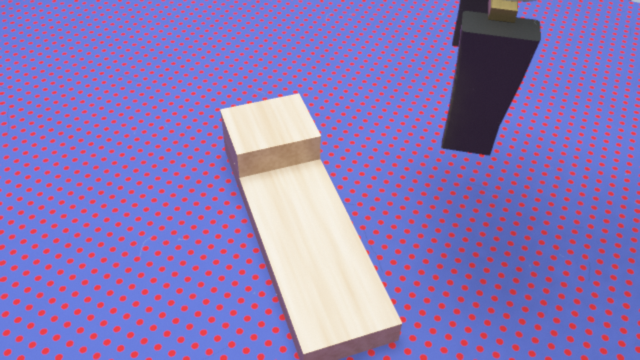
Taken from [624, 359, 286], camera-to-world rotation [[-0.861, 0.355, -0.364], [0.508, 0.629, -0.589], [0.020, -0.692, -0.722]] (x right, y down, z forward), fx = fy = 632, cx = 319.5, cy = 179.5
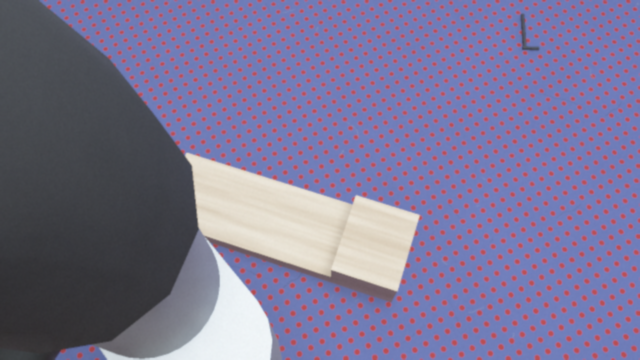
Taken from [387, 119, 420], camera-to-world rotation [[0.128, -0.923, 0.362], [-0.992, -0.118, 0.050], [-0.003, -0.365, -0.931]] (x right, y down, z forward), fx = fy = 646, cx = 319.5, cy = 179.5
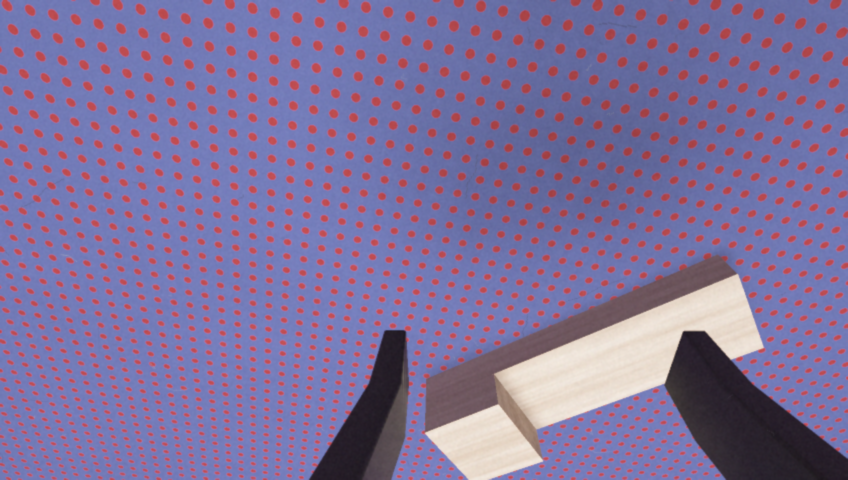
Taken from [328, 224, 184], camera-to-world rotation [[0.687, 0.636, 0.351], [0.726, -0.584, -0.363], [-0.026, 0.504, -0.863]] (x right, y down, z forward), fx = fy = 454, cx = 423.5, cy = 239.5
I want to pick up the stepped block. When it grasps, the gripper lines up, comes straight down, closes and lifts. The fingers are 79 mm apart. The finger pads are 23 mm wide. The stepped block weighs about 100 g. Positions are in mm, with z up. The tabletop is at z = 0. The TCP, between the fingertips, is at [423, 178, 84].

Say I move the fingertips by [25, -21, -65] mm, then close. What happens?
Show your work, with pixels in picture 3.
Open fingertips: [420, 309] and [593, 308]
Their height above the table: 19 mm
Way in: clear.
Between the pads: nothing. They close 33 mm to the side of it.
Answer: The fingers miss it, and close on air.

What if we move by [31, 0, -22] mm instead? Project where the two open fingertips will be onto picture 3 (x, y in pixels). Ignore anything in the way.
[470, 361] and [688, 362]

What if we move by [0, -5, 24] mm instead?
[389, 437] and [696, 440]

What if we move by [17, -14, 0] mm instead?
[415, 408] and [660, 409]

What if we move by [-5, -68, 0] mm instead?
[260, 444] and [484, 446]

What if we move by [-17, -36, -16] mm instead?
[302, 349] and [529, 350]

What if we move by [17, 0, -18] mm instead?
[444, 346] and [674, 347]
